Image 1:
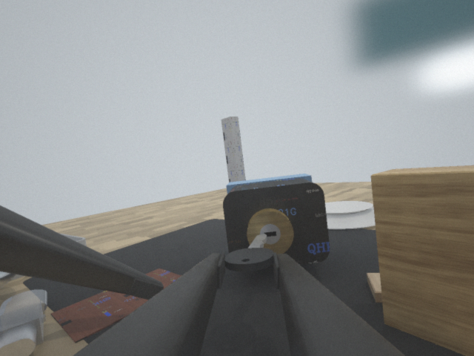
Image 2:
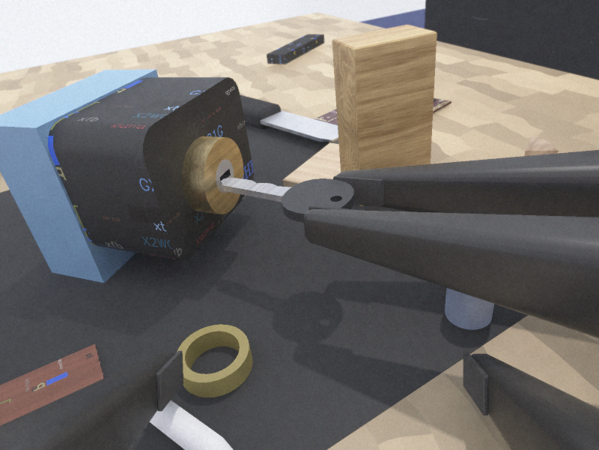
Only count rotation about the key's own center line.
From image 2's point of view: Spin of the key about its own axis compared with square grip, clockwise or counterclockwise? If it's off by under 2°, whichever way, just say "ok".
Counterclockwise
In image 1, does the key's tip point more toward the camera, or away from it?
Away
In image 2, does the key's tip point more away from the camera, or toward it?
Away
